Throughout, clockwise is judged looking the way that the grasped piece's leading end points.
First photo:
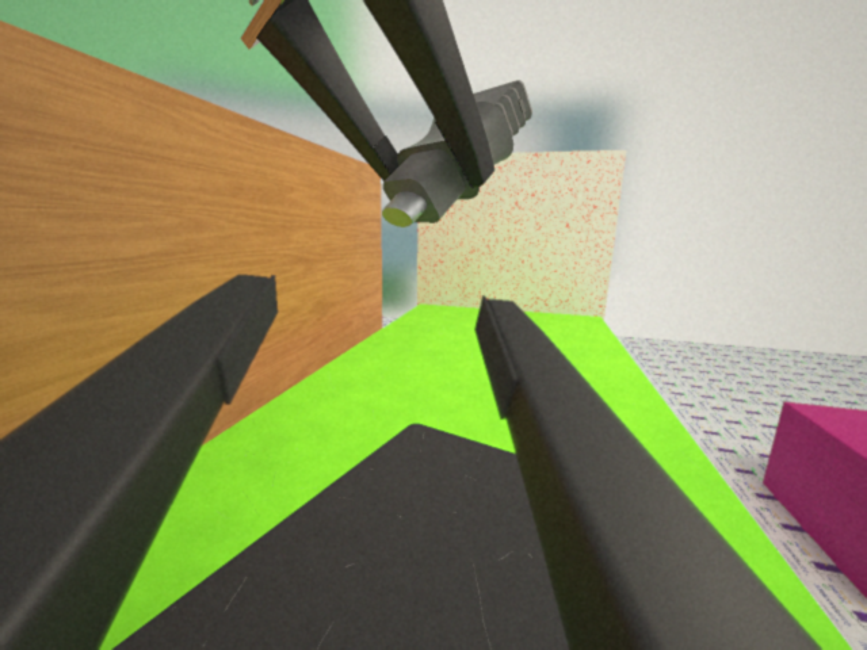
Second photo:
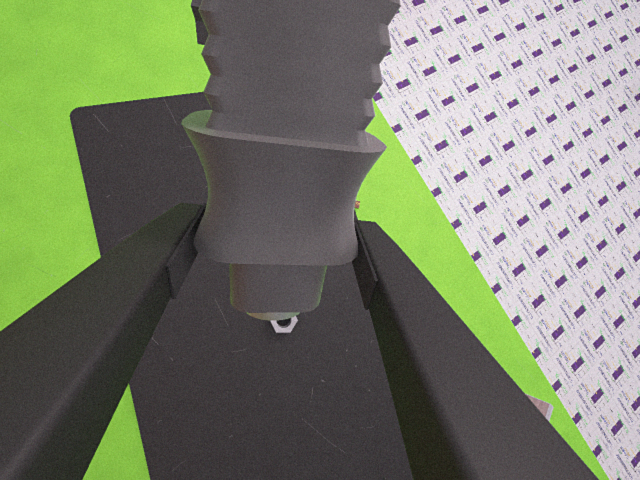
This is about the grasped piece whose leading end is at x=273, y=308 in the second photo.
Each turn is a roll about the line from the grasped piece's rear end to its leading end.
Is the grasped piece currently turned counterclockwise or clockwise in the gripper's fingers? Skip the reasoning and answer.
Counterclockwise
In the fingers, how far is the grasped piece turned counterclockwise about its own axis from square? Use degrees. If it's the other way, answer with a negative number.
5
